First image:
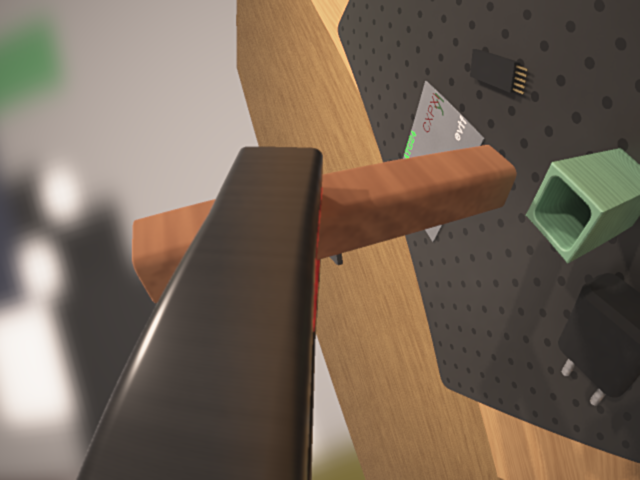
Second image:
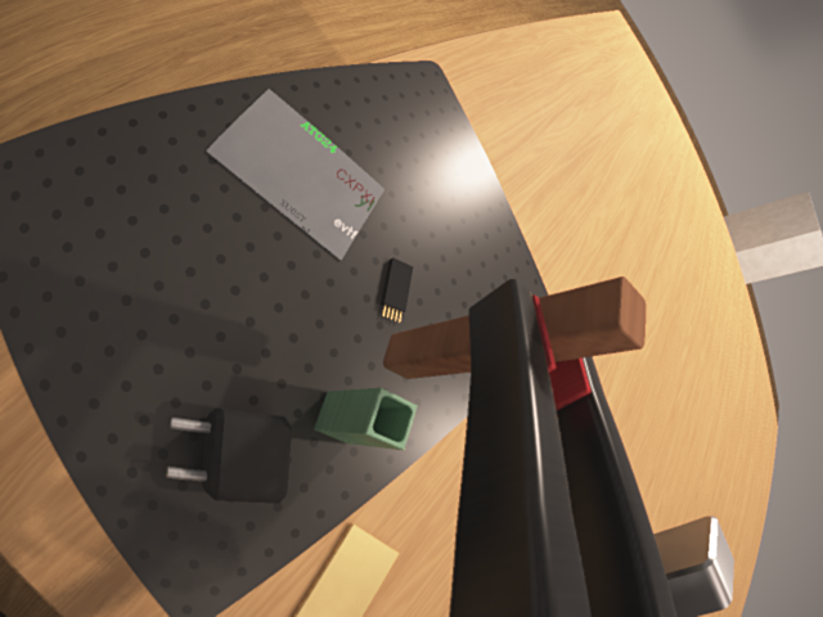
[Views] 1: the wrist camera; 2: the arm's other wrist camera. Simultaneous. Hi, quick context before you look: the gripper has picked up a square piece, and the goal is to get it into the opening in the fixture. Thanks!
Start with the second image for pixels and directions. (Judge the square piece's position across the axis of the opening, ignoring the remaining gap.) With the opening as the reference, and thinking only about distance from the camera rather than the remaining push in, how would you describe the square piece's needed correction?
Closer to the camera

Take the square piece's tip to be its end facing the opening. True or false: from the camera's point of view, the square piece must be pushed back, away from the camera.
False

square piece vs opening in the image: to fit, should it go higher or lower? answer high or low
low

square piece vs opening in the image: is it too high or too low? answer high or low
high

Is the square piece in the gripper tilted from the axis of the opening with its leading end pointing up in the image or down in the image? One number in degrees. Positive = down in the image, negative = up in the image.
0

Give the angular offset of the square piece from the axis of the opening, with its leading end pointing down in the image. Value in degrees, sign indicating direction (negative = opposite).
0

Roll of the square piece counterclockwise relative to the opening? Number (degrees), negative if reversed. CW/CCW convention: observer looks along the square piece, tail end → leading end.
1
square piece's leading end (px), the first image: [494, 175]
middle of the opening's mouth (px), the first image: [560, 213]
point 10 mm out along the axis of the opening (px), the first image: [538, 222]
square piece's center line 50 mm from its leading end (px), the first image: [343, 211]
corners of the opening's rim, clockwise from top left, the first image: [553, 172], [594, 212], [565, 254], [531, 215]
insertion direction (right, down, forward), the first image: [0.94, -0.25, 0.25]
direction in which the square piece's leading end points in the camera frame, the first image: [0.94, -0.25, 0.25]
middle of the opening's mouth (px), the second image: [393, 419]
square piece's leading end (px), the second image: [401, 356]
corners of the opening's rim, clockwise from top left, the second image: [383, 393], [413, 408], [402, 444], [371, 431]
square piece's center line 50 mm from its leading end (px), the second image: [495, 339]
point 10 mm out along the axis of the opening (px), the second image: [408, 419]
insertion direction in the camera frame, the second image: [-0.60, 0.18, 0.78]
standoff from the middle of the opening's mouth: 1.3 mm
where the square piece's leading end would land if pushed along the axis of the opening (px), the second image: [399, 356]
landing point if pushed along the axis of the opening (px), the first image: [497, 175]

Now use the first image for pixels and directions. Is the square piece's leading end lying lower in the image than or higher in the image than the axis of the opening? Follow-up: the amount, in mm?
higher, 15.1 mm
